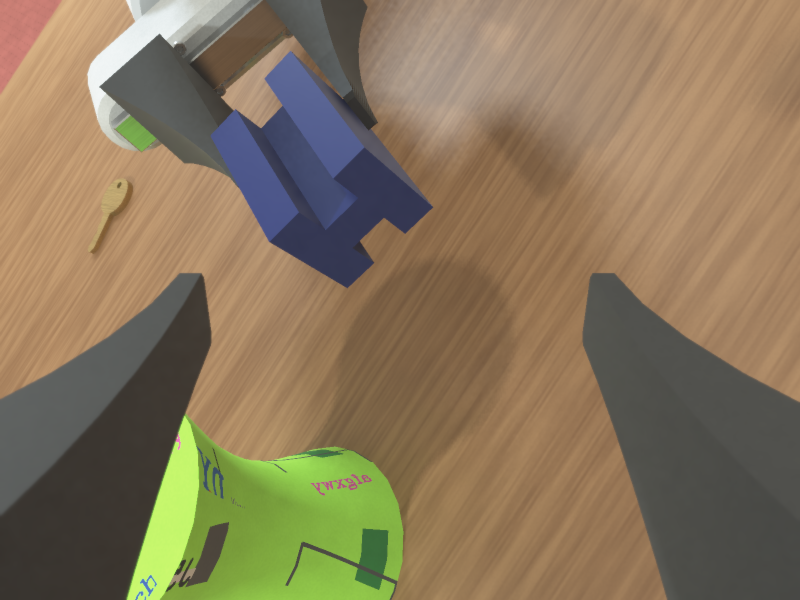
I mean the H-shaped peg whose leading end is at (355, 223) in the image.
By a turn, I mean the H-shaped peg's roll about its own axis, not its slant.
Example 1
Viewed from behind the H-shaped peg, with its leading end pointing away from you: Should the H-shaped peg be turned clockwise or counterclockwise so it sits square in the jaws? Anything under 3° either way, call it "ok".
counterclockwise
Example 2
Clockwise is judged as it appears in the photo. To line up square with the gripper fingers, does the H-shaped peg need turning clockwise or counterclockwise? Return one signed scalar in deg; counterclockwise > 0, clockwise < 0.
-7
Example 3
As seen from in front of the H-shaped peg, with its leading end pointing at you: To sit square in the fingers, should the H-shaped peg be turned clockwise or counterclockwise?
clockwise
